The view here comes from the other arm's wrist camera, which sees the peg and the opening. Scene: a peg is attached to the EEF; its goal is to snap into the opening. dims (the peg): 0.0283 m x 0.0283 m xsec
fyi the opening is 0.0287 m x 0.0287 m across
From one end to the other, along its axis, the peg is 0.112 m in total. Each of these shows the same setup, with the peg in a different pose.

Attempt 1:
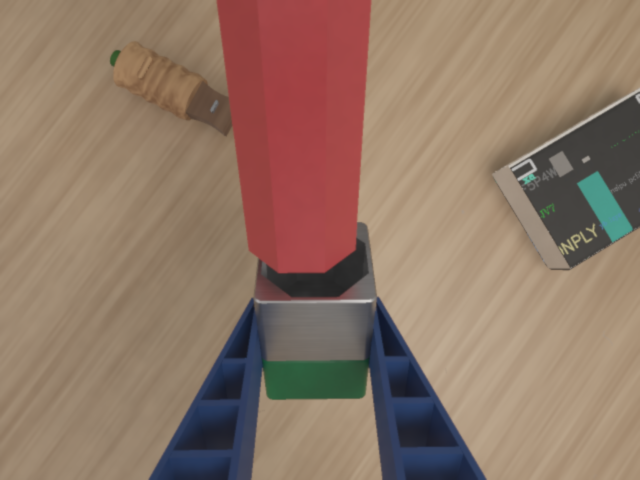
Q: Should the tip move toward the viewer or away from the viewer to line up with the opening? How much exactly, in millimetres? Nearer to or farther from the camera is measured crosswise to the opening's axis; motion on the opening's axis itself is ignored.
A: Toward, 4.2 mm
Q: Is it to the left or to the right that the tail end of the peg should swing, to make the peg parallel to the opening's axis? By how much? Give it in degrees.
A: 0°
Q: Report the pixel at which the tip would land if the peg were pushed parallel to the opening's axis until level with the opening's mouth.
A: (302, 248)
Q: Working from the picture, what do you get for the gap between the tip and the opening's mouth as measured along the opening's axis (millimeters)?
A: 3.4 mm

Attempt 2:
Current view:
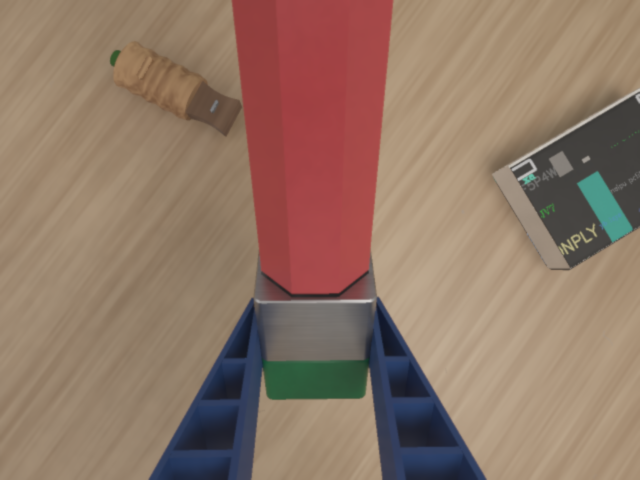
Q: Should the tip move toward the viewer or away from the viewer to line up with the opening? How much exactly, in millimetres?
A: 0.0 mm
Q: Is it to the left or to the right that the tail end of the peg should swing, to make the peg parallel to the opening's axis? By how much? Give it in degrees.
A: 0°
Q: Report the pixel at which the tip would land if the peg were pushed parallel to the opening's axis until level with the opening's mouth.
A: (314, 258)
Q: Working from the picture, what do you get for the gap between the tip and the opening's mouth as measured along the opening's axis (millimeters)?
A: 0.1 mm

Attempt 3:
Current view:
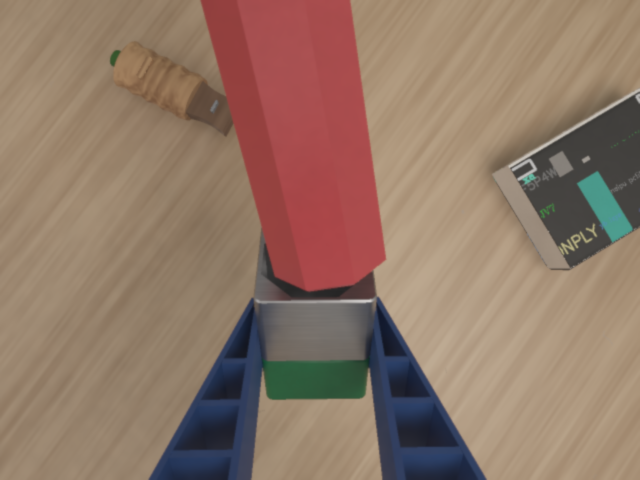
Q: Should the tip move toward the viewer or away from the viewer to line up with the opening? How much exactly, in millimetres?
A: Away, 4.7 mm
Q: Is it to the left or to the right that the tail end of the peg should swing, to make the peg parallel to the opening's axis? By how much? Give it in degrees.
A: Right, 11°
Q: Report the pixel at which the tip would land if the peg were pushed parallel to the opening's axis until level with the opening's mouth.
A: (330, 270)
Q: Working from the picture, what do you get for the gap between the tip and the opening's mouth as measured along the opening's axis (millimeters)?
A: 3.9 mm

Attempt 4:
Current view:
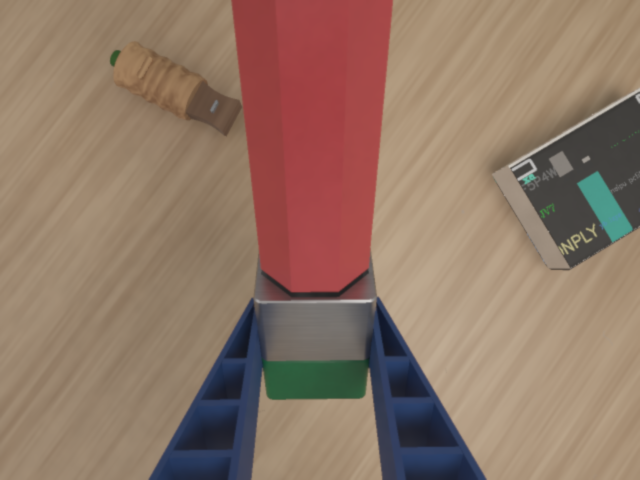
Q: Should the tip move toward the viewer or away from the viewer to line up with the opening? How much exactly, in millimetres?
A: Away, 0.1 mm
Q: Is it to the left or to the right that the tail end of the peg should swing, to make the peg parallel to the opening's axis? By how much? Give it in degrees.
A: 0°
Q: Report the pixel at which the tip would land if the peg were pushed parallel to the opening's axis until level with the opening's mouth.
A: (314, 258)
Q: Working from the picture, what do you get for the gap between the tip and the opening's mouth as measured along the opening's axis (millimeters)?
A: 0.8 mm

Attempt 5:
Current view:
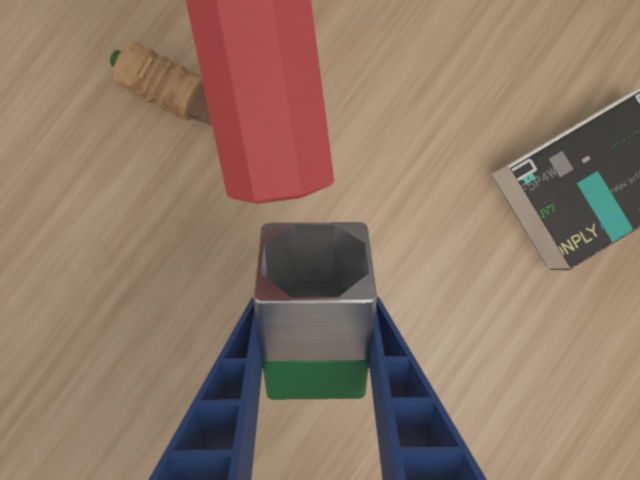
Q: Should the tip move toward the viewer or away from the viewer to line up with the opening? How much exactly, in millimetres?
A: Toward, 12.3 mm
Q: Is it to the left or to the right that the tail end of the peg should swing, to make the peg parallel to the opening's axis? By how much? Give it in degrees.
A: Right, 7°
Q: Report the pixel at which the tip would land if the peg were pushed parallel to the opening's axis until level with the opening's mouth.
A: (285, 230)
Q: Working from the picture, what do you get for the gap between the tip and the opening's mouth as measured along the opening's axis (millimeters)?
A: 15.3 mm

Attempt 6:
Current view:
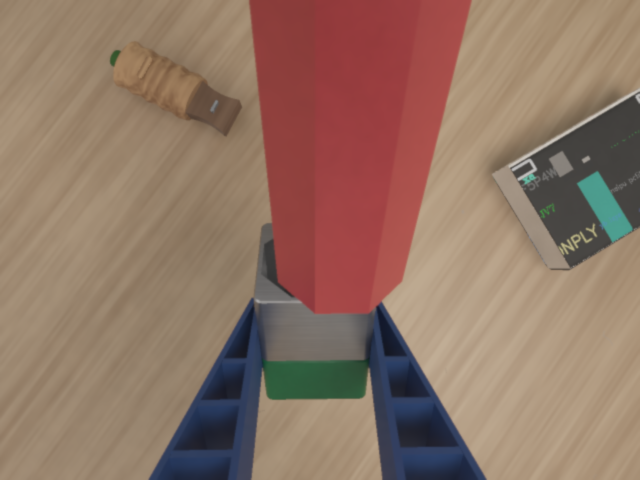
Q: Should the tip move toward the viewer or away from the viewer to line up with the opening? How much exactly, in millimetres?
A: Away, 14.2 mm
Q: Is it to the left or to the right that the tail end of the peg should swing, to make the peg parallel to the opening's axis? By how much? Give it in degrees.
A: Left, 1°
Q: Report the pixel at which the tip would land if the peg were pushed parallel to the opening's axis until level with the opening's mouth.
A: (337, 297)
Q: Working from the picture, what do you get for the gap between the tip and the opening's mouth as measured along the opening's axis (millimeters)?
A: 11.9 mm

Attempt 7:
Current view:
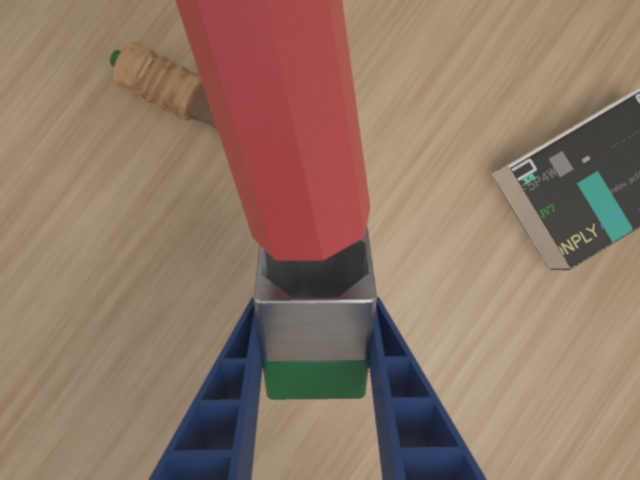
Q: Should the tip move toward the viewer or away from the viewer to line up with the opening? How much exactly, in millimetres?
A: Away, 2.4 mm
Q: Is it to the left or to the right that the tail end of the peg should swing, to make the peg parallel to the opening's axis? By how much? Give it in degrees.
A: Right, 10°
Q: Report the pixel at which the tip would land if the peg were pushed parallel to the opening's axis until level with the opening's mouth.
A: (313, 264)
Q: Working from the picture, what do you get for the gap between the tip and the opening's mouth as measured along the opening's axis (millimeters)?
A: 13.4 mm

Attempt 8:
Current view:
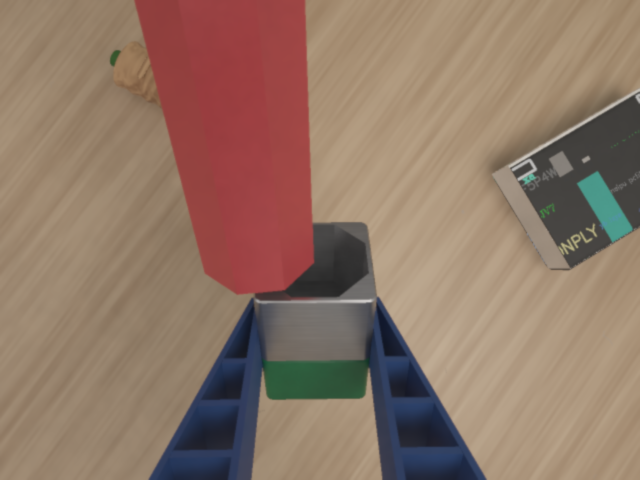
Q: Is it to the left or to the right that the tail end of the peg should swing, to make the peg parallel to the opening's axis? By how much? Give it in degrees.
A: Right, 1°
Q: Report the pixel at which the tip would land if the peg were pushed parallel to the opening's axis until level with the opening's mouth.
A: (259, 260)
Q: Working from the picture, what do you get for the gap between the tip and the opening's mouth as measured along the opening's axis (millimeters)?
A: 2.0 mm
